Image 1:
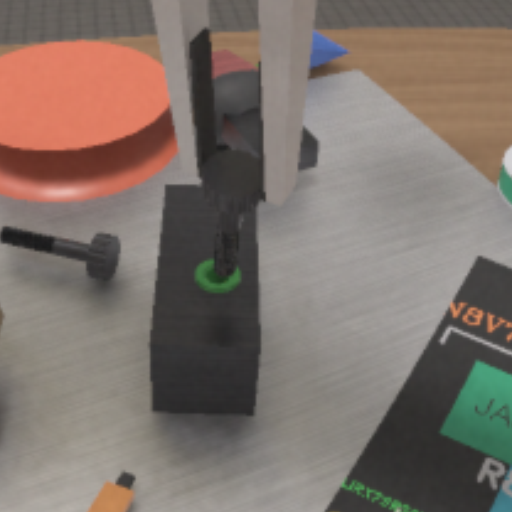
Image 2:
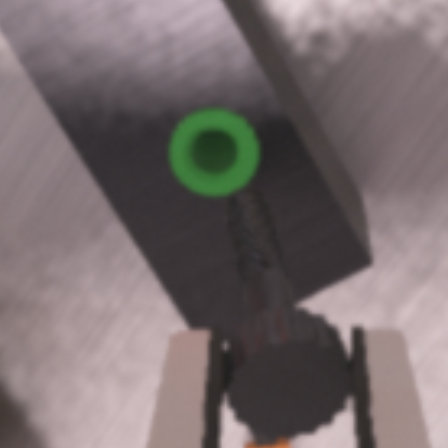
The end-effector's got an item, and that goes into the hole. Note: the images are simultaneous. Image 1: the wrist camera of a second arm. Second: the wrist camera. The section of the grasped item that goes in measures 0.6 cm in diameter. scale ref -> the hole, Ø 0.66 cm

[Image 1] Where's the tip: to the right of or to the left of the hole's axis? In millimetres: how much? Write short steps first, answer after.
Tip at [224, 268], hole at [217, 273]
Gap along the axis ≈ 7.3 mm
Pushed straight in, it lands at [223, 289]
Its miss has a component of 6.6 px to the right
Scale that way ≈ 3.78 px/mm
Offset = 6.6 / 3.78 = 1.7 mm
=> 1.7 mm right
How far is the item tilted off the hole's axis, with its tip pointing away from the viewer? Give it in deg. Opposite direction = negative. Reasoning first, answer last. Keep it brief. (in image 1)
Tip at [224, 268]
30 mm back along its center line: [232, 196]
If it were straight, that would be at [229, 172]
The difference has a component of 19.7 px toward the viewer
At about 2.53 px/mm, that's 19.7 / 2.53 = 7.8 mm
Its back end leans asin(7.8 / 30) = 15° that way, so its tip points away from the viewer
=> 15
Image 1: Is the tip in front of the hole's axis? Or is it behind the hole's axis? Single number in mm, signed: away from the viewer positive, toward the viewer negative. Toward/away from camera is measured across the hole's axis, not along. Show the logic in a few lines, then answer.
Image 1: tip at [224, 268], hole at [217, 273]
Image 2: tip at [245, 204], hole at [213, 153]
Let g be the gap along the axis, d the offset away from image 1's camera, and s the offset to the right in image 1
s ≈ 1.7 mm
In image 1 it looks 1.4 mm out along the axis: 0.75 g + 0.67 d = 1.4
In image 2 it looks 6.0 mm out along the axis: 0.31 g - 0.76 d - 0.56 s = 6.0
Solving: g = 7.4 mm, d = -6.1 mm
=> -6.1
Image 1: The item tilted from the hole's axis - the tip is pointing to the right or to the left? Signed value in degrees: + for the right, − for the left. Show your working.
Tip at [224, 268]
30 mm back along its center line: [232, 196]
If it were straight, that would be at [229, 172]
The difference has a component of 3.8 px to the right
At about 4.32 px/mm, that's 3.8 / 4.32 = 0.9 mm
Its back end leans asin(0.9 / 30) = 2° that way, so its tip points to the left
=> -2
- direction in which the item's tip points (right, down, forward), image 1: [-0.04, 0.56, 0.83]
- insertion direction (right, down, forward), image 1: [-0.02, 0.76, 0.65]
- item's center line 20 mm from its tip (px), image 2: [267, 293]
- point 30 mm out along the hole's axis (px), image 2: [203, 234]
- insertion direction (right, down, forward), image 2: [0.01, -0.43, 0.90]
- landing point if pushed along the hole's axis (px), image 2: [246, 185]
